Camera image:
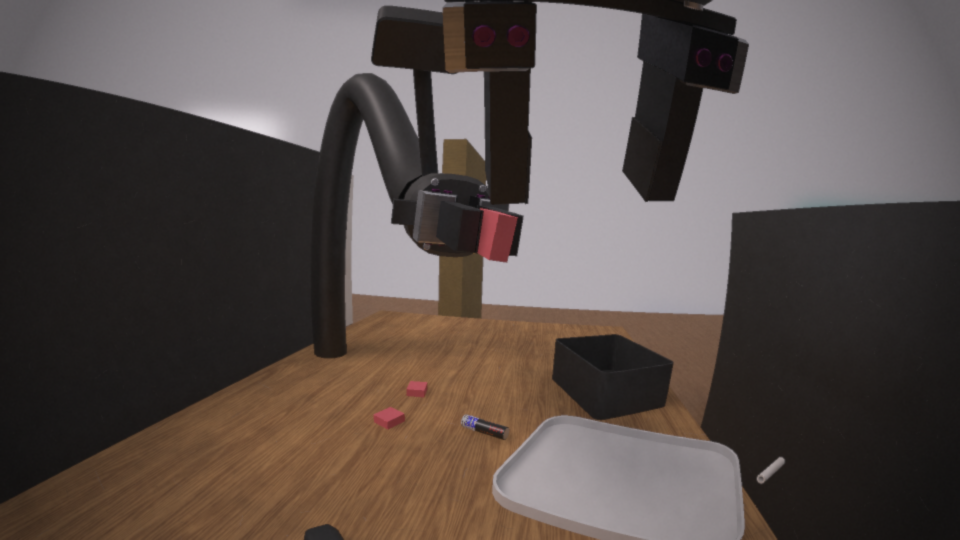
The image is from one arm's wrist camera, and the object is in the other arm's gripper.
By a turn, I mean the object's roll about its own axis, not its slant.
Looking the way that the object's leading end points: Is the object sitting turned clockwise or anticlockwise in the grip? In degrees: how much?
4° anticlockwise
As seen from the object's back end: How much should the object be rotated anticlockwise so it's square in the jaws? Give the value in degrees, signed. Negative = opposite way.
-4
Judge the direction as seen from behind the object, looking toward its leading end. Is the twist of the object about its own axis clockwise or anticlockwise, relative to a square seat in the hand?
anticlockwise
